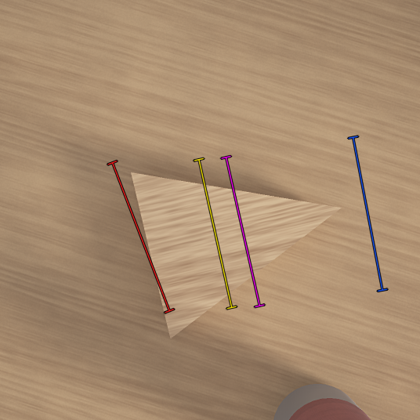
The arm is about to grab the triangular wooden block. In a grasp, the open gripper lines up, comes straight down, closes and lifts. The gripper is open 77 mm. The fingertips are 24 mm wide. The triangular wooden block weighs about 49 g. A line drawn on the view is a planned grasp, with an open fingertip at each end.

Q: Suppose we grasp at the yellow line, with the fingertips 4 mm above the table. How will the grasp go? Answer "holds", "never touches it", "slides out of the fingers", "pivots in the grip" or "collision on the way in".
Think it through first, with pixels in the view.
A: Open fingertips: [198, 159] and [231, 307]
Way in: clear.
The fingers overlap it by 19 mm from their tips.
Width at the pads: 57 mm
Once gripped, the pads press on it about 25° from head-on.
Weight: about 49 g
Center of mass: [212, 237], 2 mm horizontally from the middle of where it's gripped
The pads can hold that.
Answer: holds
